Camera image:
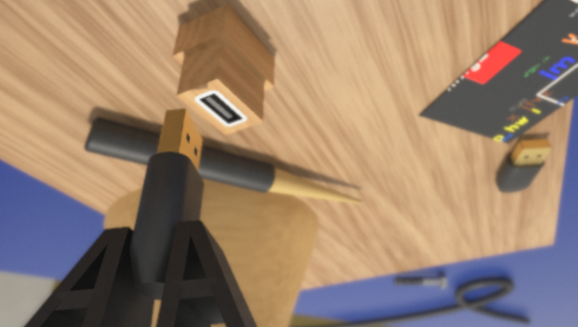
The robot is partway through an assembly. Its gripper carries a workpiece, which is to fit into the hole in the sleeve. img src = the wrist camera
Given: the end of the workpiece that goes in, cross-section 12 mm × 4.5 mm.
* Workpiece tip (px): (184, 124)
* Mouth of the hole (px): (221, 109)
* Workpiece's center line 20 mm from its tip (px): (172, 205)
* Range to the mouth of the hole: 12.0 cm
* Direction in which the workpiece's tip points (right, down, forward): [-0.08, -0.79, 0.61]

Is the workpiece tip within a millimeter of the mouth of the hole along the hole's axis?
No
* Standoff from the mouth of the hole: 0.0120 m
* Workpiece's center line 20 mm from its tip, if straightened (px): (171, 206)
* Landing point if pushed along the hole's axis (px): (191, 85)

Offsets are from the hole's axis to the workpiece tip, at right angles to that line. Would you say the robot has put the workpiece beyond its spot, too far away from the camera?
No

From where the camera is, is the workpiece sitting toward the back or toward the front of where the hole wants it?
front

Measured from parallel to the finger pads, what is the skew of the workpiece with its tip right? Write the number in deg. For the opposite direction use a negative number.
-1

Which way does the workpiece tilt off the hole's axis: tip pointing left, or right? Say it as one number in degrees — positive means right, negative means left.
0

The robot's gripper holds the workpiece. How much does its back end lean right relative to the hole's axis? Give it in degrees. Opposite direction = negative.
0

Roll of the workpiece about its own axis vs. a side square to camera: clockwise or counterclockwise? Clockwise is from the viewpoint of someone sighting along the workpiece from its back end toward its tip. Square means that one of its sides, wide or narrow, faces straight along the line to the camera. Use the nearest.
Counterclockwise

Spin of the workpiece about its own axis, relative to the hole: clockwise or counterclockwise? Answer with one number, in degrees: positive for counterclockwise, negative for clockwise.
-22

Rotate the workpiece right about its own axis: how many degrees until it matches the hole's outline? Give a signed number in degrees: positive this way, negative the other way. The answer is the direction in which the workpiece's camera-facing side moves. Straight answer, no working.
-22
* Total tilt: 1°
